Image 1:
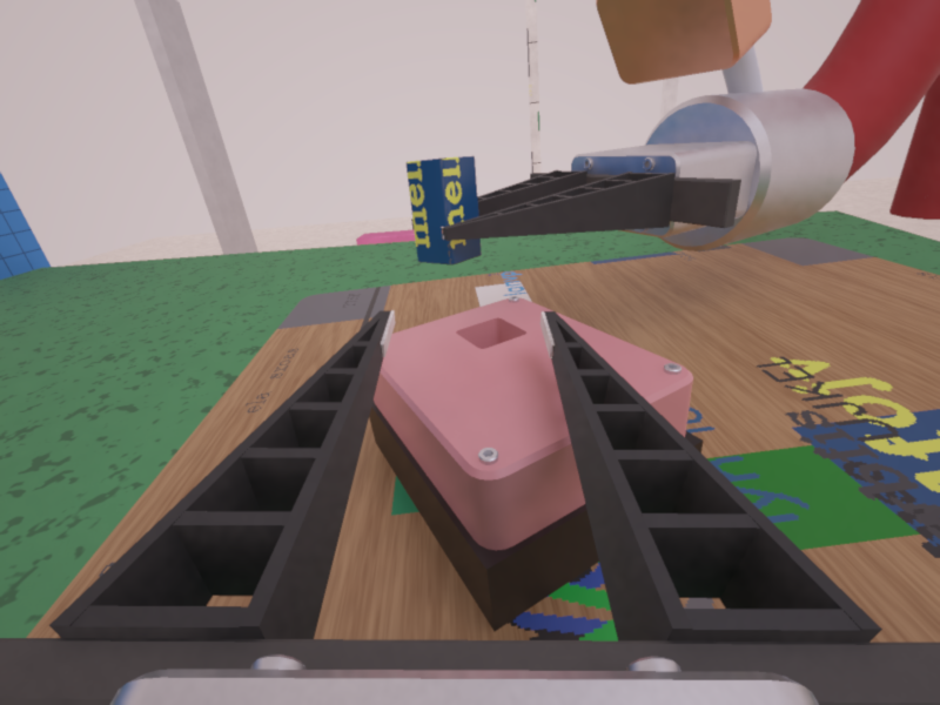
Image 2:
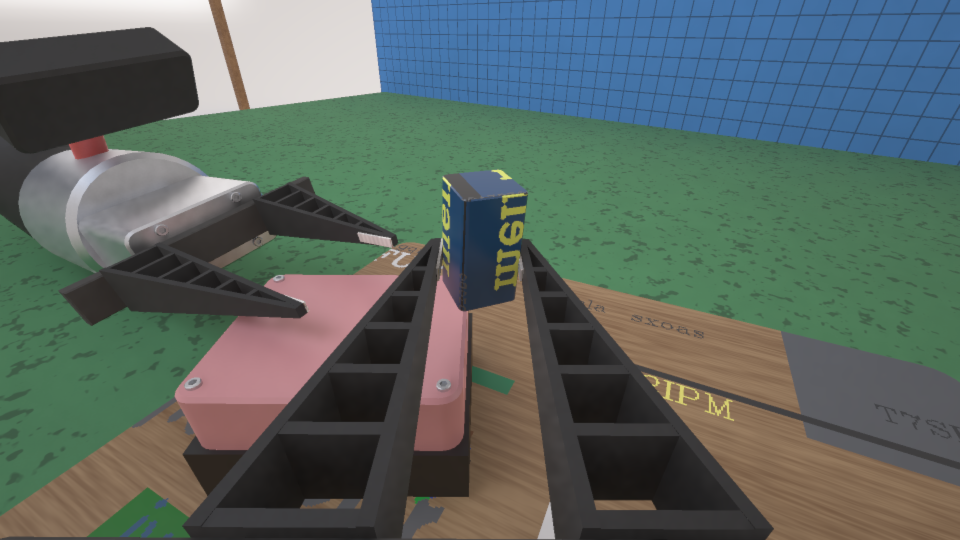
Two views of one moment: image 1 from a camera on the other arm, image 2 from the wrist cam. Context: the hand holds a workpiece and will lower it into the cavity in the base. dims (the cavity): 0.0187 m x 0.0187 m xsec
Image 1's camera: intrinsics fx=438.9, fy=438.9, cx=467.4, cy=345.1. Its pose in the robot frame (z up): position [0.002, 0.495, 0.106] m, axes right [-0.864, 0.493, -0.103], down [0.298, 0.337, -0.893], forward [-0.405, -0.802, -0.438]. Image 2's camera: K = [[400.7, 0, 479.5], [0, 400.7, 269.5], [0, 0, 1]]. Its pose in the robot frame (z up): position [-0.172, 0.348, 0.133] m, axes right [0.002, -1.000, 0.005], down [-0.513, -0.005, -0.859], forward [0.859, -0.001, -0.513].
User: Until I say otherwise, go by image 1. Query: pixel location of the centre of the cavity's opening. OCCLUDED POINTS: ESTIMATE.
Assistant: (490, 332)

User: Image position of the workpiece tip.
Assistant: (449, 258)

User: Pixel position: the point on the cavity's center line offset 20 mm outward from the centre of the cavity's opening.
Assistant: (485, 275)

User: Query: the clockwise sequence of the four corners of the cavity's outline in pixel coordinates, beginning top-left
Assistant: (453, 331), (498, 317), (529, 333), (481, 350)

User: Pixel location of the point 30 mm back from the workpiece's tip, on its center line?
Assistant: (441, 173)

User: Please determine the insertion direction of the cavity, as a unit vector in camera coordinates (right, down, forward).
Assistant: [0.10, 0.89, 0.44]

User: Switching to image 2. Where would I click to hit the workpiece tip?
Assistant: (477, 289)

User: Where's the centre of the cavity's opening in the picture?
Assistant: (393, 334)

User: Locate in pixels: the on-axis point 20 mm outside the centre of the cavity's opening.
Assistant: (386, 285)

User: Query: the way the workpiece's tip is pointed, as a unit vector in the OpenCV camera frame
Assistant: [-0.05, 0.83, 0.56]

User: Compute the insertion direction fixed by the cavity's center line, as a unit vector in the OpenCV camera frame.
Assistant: [0.00, 0.86, 0.51]

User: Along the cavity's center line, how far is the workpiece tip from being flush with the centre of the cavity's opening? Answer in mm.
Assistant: 20.0 mm

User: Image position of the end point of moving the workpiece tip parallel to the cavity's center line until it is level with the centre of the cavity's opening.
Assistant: (477, 339)

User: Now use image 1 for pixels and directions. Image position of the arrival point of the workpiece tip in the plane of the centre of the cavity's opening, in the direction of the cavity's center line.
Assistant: (456, 308)

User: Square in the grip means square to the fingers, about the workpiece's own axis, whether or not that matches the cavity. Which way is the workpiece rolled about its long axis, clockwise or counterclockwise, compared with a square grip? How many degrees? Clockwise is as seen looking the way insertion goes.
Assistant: Counterclockwise, 23°

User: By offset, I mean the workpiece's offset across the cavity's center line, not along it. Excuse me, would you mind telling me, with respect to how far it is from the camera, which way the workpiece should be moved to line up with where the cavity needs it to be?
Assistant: Nearer the camera

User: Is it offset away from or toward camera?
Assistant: Away

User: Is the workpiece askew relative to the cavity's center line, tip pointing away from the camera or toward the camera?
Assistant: Toward

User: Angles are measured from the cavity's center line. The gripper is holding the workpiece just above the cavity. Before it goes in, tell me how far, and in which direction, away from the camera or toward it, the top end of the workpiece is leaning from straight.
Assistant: 4 degrees, away from the camera

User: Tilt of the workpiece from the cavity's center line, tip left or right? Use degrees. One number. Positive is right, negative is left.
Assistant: -1

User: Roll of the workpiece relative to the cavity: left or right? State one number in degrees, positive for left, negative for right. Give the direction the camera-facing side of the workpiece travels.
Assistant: -23

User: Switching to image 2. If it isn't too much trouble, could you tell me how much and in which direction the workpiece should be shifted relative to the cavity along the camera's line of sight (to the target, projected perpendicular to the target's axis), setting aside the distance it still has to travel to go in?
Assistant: 6.0 mm away from the camera

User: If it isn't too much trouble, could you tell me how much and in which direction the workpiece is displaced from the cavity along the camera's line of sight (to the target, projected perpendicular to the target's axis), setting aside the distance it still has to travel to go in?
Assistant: 6.0 mm toward the camera

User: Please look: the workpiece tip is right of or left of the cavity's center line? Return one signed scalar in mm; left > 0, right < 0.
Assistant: -28.1
